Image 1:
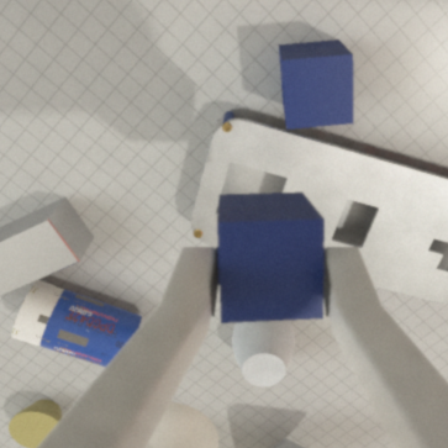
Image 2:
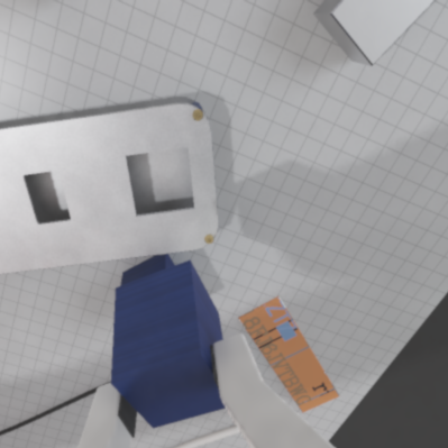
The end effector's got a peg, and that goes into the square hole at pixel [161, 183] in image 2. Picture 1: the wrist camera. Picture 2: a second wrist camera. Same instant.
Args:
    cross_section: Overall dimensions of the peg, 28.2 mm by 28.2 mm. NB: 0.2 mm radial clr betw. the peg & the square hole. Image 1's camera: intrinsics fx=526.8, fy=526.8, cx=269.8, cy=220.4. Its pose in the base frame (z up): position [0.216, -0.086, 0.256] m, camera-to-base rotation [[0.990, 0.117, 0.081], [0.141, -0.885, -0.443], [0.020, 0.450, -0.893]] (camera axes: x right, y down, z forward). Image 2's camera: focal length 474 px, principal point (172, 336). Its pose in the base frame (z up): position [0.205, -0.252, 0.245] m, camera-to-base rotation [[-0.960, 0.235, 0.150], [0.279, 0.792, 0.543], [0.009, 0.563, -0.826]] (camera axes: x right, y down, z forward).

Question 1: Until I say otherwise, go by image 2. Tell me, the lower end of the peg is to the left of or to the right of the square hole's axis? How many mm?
right, 4.0 mm
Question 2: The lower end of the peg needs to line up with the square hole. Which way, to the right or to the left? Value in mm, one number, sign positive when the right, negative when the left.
-4.0
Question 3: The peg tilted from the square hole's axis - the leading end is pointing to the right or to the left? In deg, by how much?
left, 2.6 degrees
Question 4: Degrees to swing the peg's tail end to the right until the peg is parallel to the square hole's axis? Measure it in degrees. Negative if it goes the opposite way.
-2.6
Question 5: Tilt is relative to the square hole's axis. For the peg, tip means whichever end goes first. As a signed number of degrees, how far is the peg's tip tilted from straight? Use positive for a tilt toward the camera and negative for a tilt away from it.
+13.8°
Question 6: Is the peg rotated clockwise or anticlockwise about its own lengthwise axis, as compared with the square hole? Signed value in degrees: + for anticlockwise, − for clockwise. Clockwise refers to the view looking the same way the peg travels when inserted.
17.0
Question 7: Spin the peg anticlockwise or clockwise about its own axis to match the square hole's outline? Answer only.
clockwise
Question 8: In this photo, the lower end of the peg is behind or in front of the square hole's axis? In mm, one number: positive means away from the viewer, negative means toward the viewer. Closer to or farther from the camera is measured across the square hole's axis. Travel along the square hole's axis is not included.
19.9
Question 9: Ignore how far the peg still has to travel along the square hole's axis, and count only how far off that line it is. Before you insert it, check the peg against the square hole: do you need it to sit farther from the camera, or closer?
Closer
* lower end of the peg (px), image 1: (261, 233)
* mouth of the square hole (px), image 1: (250, 196)
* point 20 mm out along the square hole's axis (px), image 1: (250, 214)
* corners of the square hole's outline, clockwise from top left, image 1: (230, 162), (287, 177), (270, 228), (215, 214)
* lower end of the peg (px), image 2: (169, 300)
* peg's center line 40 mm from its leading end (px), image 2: (174, 392)
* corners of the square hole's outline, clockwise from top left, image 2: (125, 155), (188, 147), (194, 209), (136, 216)
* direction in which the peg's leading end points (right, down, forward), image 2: [-0.05, -0.74, 0.67]
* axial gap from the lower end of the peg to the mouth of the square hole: 75.3 mm
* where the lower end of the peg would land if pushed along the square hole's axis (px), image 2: (168, 224)
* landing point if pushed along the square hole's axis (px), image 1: (260, 158)
